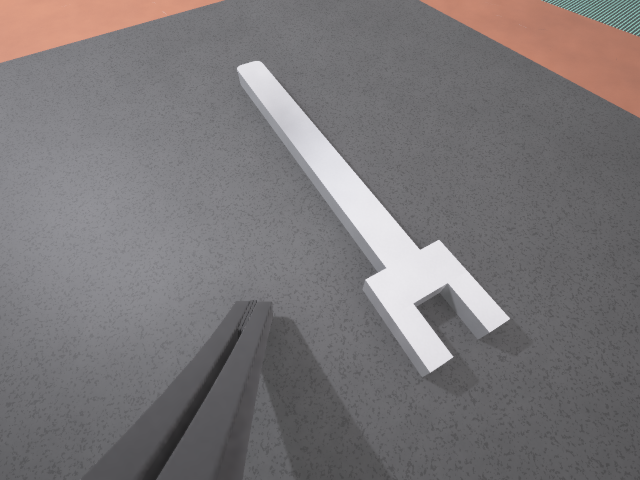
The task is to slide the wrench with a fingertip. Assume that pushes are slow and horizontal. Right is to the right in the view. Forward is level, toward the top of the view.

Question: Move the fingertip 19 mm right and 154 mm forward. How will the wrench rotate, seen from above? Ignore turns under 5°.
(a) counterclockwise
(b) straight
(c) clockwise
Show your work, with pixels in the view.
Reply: The push goes from (254, 308) to (307, 91).
In the view, it goes mostly up.
The center of mass is at (335, 181).
The push's line passes left of the center of mass.
Pushing up, left of the center of mass, turns it clockwise.
Answer: c

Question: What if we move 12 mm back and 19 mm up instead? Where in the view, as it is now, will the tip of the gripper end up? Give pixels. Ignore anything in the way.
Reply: (241, 322)

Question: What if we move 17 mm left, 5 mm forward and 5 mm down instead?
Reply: (221, 301)
